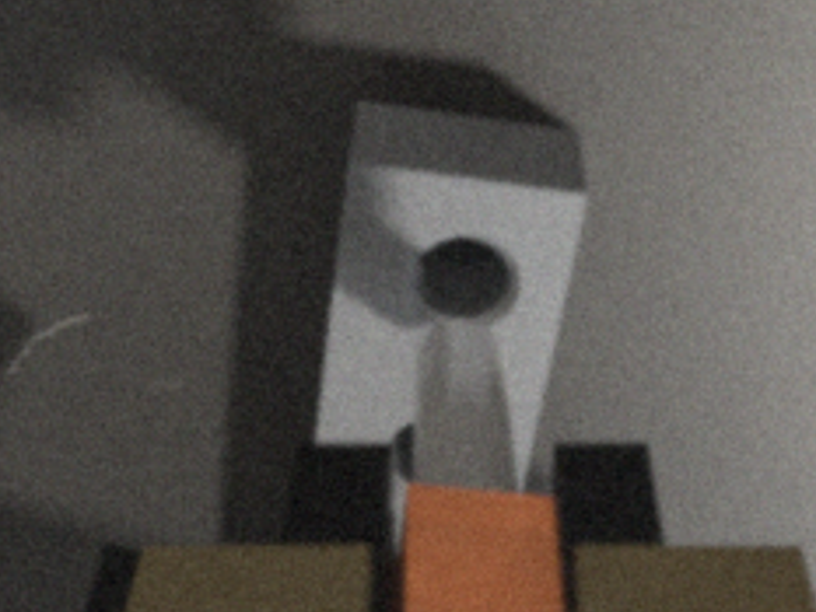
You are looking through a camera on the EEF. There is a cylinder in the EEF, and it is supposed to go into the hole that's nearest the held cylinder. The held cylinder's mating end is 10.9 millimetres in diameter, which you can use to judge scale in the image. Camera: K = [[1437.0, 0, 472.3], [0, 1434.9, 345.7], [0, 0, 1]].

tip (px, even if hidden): (460, 353)
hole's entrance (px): (461, 283)
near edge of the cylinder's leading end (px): (460, 323)
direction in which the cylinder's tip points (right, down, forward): [-0.03, -0.55, 0.83]
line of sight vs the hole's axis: 31°
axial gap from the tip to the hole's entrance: 7.1 mm
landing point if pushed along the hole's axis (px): (460, 321)
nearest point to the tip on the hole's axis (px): (461, 314)

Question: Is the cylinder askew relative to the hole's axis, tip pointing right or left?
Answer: left

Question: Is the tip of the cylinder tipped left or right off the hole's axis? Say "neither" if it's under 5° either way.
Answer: neither

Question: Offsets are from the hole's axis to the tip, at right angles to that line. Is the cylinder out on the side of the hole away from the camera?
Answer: Yes

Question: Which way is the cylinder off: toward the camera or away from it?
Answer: Away from the camera, 5.6 mm.
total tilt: 2°
